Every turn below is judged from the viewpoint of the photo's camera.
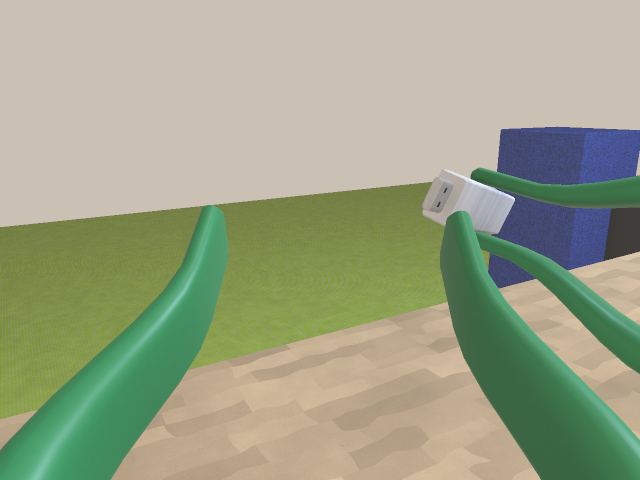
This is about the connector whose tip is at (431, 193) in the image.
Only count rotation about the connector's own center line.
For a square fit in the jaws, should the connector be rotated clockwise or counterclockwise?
counterclockwise
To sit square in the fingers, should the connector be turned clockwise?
no
